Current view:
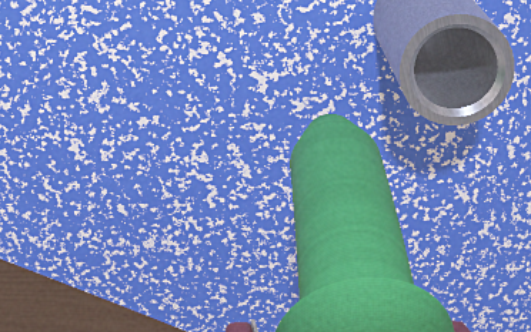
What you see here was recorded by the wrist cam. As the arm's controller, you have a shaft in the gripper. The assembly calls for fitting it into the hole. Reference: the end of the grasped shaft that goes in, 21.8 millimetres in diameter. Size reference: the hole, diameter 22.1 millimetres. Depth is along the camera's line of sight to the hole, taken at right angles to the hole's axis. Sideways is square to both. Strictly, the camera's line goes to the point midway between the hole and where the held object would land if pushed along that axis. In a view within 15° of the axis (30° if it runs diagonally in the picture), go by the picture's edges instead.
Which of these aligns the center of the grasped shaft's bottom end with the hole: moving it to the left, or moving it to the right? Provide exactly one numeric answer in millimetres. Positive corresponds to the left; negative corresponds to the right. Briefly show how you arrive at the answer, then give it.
Tip at (330, 136), hole at (458, 71)
Gap along the axis ≈ 3.0 mm
Pushed straight in, it lands at (329, 130)
Its miss has a component of 142.3 px to the left
Scale that way ≈ 3.91 px/mm
Offset = 142.3 / 3.91 = 36.4 mm
Answer: -36.4
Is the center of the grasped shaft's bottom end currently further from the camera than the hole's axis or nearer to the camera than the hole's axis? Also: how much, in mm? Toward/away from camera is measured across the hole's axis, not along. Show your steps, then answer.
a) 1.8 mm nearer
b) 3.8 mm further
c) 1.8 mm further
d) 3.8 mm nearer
Tip at (330, 136), hole at (458, 71)
Gap along the axis ≈ 3.0 mm
Pushed straight in, it lands at (329, 130)
Its miss has a component of 6.3 px further from the camera
Scale that way ≈ 3.57 px/mm
Offset = 6.3 / 3.57 = 1.8 mm
Answer: c
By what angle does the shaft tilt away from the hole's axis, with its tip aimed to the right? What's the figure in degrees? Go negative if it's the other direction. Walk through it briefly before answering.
Tip at (330, 136)
50 mm back along its center line: (352, 264)
If it were straight, that would be at (358, 265)
The difference has a component of 5.0 px to the left
At about 5.01 px/mm, that's 5.0 / 5.01 = 1.0 mm
Its rear end leans asin(1.0 / 50) = 1° that way, so its tip points to the right
Answer: 1
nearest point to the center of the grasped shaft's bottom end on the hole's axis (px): (461, 77)
